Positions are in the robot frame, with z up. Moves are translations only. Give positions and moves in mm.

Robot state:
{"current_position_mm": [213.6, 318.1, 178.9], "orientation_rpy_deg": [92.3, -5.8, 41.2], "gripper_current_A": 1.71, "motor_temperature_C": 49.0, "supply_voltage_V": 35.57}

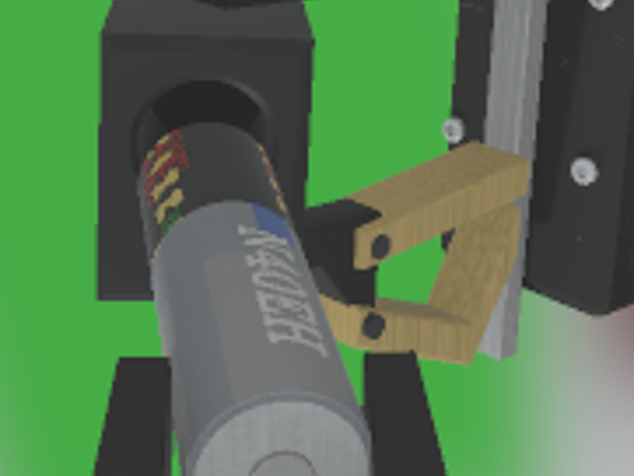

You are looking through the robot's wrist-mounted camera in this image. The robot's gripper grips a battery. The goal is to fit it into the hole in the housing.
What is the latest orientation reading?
[92.3, -5.8, 41.2]
